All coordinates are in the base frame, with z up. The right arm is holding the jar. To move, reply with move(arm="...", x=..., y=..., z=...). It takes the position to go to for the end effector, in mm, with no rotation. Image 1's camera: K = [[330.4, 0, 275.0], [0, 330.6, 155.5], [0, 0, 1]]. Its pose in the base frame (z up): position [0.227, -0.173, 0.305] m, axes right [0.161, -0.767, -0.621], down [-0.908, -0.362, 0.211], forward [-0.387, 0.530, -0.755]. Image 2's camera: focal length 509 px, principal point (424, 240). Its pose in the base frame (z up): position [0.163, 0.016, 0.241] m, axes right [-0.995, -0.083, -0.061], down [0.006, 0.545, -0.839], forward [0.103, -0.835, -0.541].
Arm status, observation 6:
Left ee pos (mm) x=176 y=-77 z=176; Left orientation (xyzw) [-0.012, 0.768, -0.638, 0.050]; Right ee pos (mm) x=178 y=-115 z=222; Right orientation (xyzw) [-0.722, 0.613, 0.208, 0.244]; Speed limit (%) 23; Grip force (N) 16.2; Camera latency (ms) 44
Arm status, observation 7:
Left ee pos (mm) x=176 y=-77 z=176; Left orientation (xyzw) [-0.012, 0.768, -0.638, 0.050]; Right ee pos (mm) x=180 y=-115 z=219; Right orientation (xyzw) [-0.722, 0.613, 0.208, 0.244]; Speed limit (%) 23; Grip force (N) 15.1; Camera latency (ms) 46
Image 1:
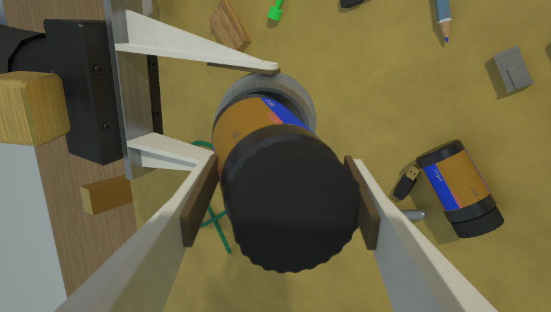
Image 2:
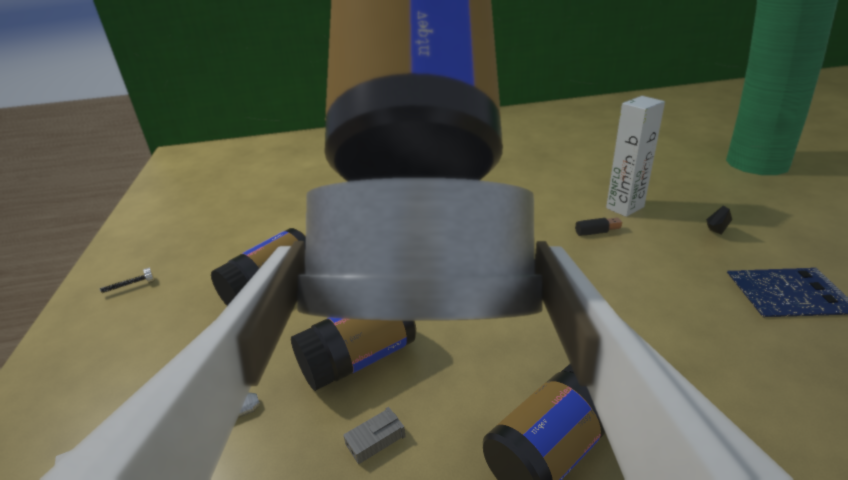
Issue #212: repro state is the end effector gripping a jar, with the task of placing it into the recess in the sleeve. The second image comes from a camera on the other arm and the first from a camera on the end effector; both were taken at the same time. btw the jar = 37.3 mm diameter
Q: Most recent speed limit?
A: 23%

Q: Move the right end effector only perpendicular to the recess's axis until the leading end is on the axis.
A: move(arm="right", x=179, y=-119, z=216)
